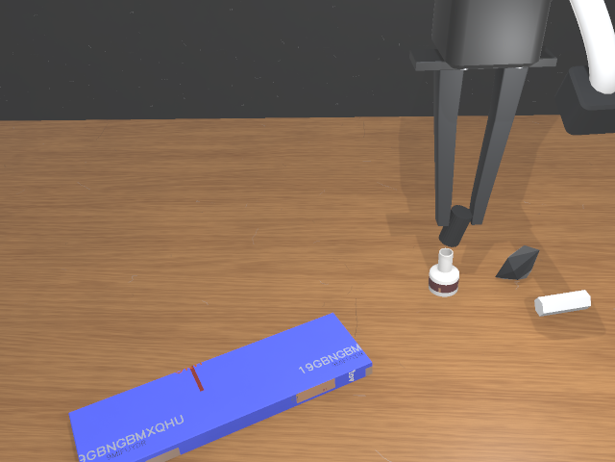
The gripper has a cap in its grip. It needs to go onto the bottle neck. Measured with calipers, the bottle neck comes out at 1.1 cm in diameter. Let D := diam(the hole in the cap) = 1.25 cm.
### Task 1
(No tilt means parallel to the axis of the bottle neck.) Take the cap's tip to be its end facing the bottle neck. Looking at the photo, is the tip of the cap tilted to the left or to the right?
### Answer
To the left.
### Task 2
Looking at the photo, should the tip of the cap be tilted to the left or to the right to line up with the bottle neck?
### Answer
To the right.
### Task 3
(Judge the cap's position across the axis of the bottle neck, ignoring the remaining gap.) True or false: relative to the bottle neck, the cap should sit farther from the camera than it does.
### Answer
True
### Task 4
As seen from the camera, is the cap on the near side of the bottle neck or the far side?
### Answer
near
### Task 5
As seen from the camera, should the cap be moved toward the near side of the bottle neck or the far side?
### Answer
far
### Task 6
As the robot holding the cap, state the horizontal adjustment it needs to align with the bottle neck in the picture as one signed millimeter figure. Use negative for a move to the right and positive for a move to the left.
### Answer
+1.2 mm
